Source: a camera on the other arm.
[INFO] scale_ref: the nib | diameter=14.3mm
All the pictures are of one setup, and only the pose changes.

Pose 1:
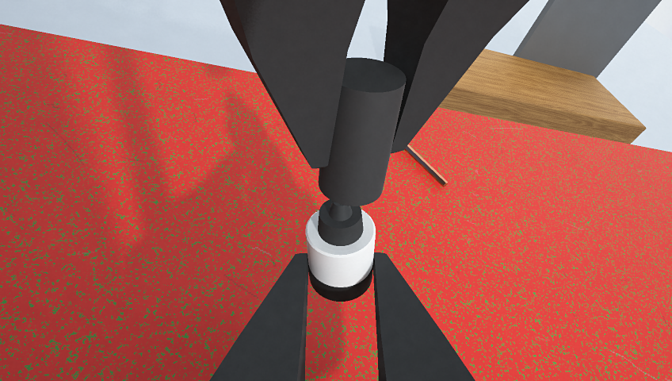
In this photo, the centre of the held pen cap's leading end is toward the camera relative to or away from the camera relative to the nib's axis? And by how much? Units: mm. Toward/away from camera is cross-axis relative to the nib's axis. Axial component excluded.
6 mm toward

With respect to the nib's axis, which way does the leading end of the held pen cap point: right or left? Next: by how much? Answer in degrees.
6° left

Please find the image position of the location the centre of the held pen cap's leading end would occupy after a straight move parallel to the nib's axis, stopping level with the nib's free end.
[349, 217]

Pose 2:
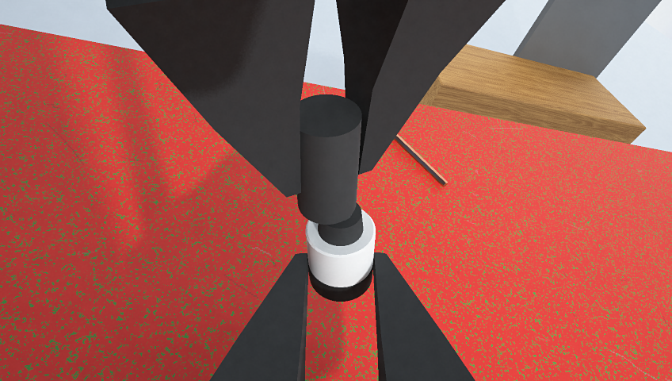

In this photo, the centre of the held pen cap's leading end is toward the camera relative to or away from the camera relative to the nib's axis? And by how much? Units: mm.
2 mm toward

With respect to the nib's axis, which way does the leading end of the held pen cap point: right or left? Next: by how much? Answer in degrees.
1° left

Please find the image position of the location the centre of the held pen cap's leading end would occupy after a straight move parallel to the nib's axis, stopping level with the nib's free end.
[327, 205]

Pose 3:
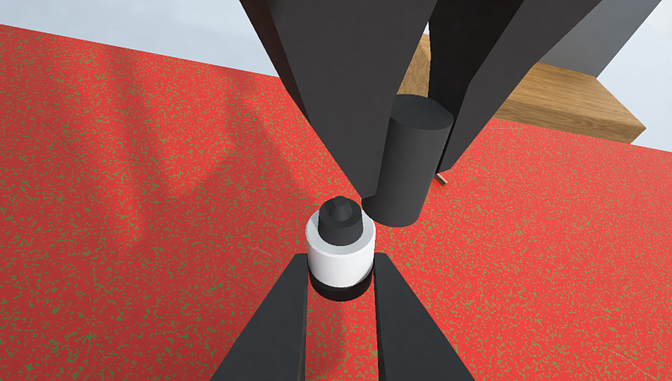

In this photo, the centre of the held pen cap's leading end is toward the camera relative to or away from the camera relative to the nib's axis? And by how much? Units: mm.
3 mm toward

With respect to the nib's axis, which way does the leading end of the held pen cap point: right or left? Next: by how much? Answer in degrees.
8° left

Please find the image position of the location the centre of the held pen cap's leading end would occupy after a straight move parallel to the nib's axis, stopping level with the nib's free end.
[389, 210]

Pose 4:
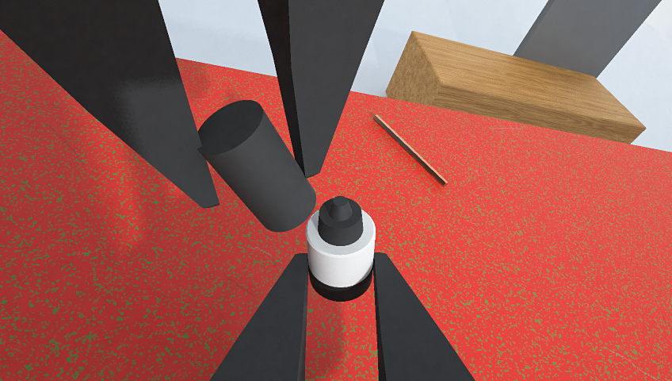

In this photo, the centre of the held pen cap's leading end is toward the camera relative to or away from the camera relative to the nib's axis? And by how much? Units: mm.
5 mm toward

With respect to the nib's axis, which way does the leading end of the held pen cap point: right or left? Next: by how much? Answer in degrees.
20° right

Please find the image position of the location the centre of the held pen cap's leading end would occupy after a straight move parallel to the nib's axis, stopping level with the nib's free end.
[289, 217]

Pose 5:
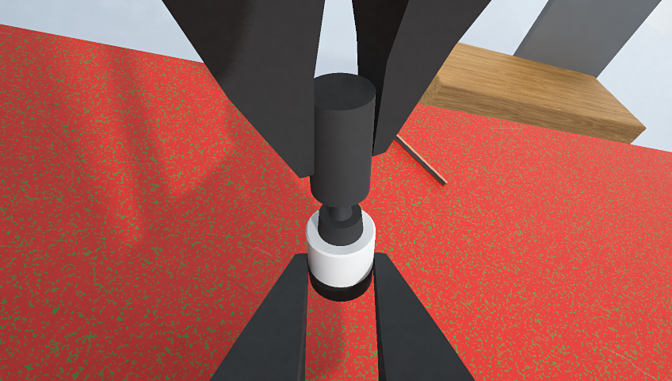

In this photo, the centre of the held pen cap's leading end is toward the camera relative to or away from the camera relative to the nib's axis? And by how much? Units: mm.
0 mm

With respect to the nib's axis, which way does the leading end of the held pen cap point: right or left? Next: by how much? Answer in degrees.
0°

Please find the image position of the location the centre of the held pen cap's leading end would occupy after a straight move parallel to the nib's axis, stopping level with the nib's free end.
[340, 200]

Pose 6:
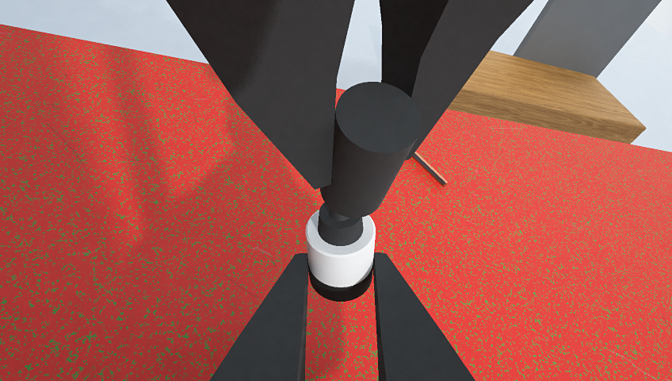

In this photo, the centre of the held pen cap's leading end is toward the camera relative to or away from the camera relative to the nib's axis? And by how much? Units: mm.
8 mm toward

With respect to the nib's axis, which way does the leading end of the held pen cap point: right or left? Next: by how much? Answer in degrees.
9° left

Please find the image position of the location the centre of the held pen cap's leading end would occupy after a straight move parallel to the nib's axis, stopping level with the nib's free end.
[351, 220]

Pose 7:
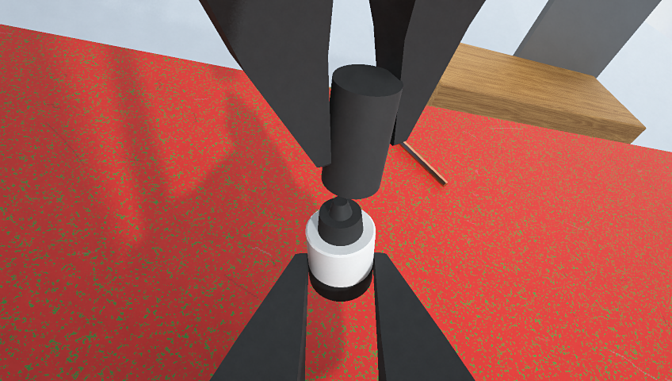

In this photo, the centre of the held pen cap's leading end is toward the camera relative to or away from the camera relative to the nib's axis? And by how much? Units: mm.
2 mm away

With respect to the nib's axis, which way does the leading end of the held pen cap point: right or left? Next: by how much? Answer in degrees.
7° left

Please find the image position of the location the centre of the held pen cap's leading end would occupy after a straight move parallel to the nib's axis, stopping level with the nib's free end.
[350, 197]

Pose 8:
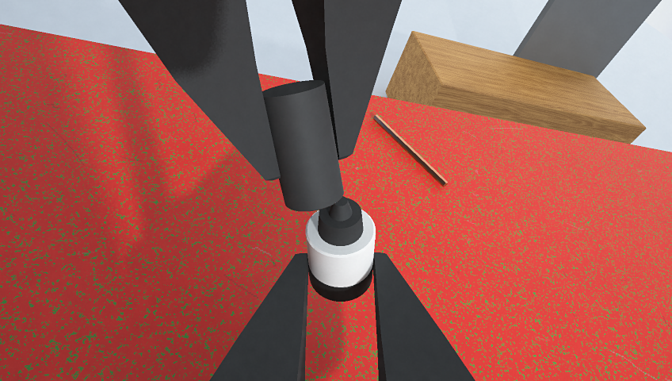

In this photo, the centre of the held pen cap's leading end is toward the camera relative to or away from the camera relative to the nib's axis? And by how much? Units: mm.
3 mm toward

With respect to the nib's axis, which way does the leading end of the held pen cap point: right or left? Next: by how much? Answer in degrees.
8° right

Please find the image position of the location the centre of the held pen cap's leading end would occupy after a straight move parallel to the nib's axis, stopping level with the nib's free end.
[315, 208]
